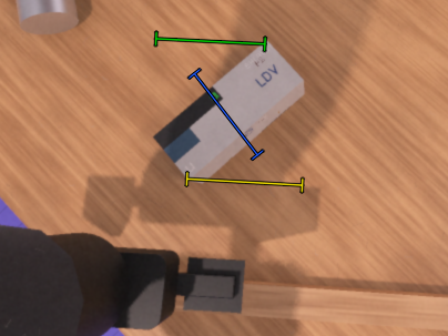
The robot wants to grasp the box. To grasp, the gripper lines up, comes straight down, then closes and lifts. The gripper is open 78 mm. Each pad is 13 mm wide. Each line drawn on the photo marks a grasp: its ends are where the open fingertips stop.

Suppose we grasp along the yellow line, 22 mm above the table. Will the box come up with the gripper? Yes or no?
No
